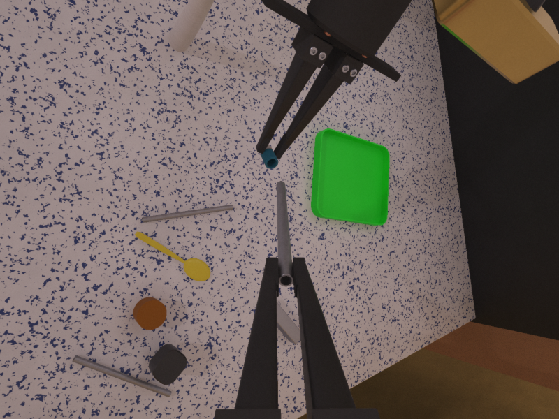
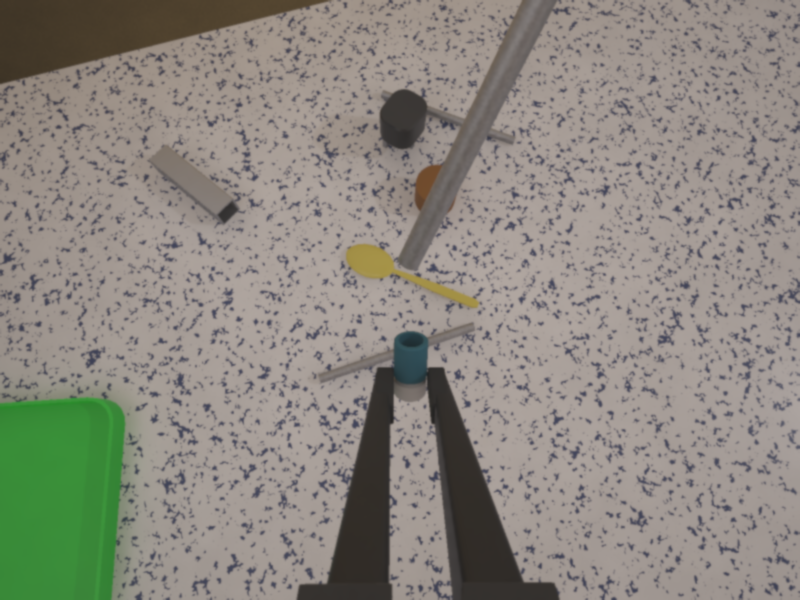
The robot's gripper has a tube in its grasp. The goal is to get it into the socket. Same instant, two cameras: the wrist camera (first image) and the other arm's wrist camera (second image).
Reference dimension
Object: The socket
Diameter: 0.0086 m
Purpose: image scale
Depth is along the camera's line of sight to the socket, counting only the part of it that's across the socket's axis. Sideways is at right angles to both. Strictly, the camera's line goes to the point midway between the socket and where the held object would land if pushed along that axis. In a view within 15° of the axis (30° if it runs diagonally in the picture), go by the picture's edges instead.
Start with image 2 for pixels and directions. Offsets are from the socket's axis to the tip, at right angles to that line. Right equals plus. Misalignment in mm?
-1.6 mm
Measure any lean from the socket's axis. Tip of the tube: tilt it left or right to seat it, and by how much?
Right by 22°
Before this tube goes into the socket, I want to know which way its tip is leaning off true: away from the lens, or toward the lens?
Away from the lens
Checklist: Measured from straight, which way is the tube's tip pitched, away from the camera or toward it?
The tip is pitched 7° away from the camera.
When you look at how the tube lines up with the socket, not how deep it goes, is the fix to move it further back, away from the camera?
No
